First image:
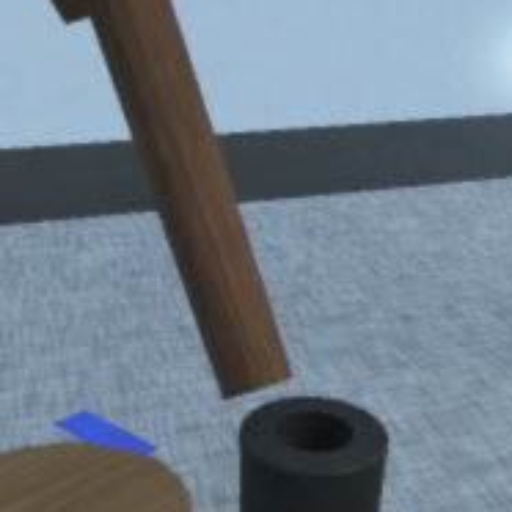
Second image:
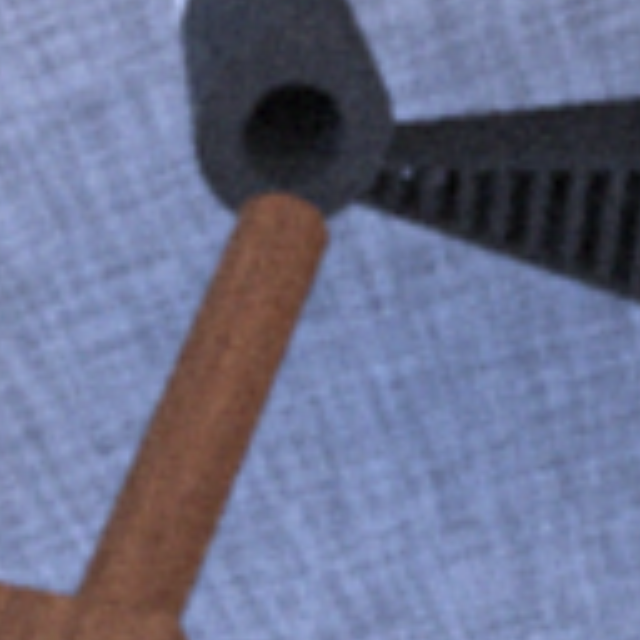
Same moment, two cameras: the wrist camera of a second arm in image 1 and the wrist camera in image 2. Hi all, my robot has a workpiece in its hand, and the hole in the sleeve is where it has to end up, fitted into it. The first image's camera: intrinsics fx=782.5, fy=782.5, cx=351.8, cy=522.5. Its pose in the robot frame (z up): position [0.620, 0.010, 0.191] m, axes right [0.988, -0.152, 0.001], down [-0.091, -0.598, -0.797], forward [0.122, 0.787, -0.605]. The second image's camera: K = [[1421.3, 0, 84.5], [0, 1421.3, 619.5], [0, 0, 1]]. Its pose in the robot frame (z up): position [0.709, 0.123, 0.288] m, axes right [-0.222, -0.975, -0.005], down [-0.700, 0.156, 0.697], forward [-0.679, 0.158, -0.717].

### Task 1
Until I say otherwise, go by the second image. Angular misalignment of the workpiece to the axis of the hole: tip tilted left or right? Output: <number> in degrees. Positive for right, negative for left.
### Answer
27

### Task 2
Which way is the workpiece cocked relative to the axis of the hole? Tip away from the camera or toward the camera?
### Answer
Toward

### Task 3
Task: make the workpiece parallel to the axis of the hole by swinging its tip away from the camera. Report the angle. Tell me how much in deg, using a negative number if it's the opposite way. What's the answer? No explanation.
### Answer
17

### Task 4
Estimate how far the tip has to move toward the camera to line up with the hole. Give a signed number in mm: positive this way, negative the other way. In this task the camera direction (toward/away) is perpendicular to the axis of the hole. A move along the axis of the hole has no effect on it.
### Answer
8

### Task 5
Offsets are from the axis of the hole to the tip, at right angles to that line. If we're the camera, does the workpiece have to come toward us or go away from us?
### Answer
toward us
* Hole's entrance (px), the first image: [314, 431]
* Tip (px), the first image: [258, 388]
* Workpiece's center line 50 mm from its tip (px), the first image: [140, 38]
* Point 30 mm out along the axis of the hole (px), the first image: [327, 236]
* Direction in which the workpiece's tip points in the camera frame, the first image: [0.30, 0.93, 0.23]
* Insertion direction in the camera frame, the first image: [-0.09, 0.79, 0.60]
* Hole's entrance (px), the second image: [293, 136]
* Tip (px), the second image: [283, 229]
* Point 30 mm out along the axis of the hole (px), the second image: [323, 245]
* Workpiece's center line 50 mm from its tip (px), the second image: [139, 579]
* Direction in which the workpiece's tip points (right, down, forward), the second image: [0.36, -0.84, 0.40]
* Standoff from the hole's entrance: 6 mm
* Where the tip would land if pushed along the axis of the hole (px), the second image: [279, 209]
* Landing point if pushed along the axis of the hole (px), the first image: [257, 421]
